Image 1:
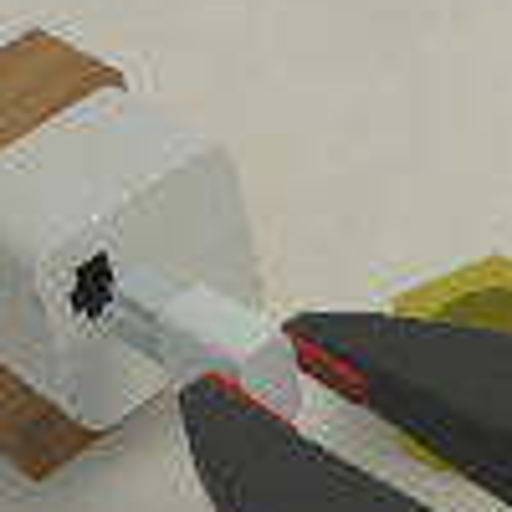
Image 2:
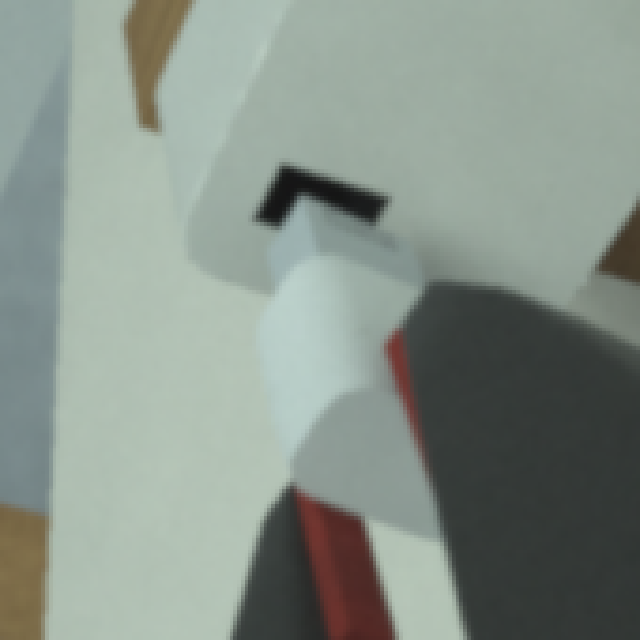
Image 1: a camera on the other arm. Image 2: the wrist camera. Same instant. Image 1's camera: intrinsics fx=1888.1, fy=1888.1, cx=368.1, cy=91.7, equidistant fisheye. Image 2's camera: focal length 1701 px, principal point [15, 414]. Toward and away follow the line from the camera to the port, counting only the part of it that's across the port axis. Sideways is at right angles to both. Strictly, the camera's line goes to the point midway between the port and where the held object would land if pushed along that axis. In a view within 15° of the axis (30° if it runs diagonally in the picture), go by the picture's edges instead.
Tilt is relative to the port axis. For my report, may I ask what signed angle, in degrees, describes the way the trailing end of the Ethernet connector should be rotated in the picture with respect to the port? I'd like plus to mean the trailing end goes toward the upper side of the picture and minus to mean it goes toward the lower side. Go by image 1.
-1.8°
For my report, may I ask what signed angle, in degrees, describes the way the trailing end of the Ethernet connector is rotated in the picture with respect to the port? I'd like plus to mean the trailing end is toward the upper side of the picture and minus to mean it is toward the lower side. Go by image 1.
+1.8°
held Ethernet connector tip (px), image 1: [130, 303]
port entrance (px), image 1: [97, 286]
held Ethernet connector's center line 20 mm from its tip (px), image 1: [208, 350]
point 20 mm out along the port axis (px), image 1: [172, 336]
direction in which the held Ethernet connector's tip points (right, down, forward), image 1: [-0.70, -0.30, 0.65]
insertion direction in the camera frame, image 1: [-0.69, -0.33, 0.64]
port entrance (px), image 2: [321, 209]
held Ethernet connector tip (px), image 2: [337, 245]
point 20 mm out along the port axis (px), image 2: [357, 322]
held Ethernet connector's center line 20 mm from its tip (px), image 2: [372, 362]
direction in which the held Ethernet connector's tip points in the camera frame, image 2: [0.01, -0.58, 0.82]
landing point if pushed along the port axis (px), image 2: [323, 202]
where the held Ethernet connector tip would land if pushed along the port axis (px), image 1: [100, 283]
